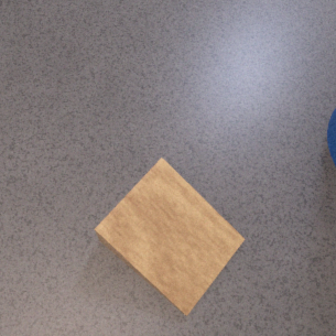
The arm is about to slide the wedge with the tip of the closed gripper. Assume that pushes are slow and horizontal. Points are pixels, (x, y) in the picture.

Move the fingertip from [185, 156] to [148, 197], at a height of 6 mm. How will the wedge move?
It slides, and turns counterclockwise by about 25° (seen from above).
